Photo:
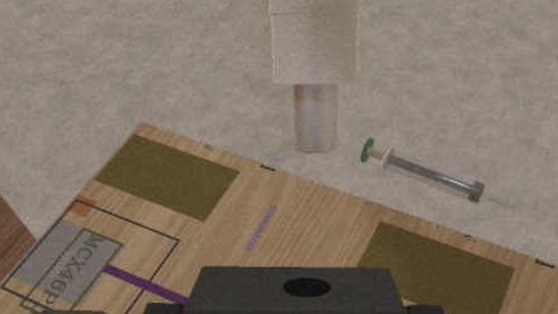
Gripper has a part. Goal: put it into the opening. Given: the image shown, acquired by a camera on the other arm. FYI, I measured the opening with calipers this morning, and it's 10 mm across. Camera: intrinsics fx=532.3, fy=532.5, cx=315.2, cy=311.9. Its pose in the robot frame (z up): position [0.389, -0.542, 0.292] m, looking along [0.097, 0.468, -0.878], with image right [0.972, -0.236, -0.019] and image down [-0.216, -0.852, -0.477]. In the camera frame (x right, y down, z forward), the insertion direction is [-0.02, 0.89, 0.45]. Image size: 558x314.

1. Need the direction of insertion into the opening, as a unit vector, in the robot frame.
[-0.17, -0.55, -0.82]
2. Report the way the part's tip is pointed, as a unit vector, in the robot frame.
[-0.15, -0.57, -0.81]
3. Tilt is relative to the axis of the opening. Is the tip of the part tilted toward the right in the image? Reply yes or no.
yes
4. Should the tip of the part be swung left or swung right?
It should be swung left.
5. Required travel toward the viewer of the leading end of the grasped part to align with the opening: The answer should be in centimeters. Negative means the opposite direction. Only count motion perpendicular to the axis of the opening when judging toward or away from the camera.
1.2
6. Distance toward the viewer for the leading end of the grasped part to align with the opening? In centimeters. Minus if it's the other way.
1.2
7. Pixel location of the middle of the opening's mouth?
(306, 287)
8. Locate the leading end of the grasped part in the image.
(315, 150)
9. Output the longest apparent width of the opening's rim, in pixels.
48 px
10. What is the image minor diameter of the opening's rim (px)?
20 px
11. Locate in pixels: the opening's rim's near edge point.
(306, 297)
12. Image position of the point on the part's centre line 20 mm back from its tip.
(315, 40)
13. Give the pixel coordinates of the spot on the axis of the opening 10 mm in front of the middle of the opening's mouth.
(307, 241)
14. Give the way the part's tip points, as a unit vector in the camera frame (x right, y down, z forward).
[0.01, 0.90, 0.43]
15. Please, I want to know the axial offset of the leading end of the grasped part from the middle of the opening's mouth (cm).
2.6 cm
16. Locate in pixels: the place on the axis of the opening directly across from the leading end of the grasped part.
(309, 160)
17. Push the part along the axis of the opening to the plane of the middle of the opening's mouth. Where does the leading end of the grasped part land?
(313, 266)
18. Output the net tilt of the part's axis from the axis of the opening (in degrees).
2°
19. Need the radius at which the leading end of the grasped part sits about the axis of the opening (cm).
1.2 cm
